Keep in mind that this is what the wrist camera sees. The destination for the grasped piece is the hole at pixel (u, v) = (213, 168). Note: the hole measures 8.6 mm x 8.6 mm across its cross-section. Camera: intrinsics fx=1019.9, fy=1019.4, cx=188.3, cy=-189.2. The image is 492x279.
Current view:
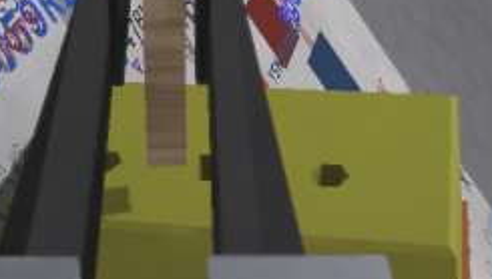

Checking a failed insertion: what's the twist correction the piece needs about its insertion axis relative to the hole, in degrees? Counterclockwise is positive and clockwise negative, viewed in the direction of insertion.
-14°
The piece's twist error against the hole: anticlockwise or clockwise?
The twist error is anticlockwise.
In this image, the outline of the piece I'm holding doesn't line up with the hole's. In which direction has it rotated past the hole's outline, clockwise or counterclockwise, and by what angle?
Counterclockwise, 14°.
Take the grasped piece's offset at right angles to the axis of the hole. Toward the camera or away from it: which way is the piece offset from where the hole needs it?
Toward
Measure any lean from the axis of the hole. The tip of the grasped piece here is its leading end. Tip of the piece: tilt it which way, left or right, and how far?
6° to the right
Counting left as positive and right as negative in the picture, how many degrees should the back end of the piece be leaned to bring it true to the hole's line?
6°
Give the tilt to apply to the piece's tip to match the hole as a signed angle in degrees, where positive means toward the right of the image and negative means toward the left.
+6°
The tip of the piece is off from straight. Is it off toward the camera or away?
away
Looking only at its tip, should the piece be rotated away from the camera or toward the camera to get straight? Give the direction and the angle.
Toward the camera, 8°
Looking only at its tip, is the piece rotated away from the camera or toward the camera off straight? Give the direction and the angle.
Away from the camera, 8°
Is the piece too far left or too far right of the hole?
left
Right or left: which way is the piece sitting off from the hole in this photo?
left
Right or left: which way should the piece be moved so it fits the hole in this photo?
right
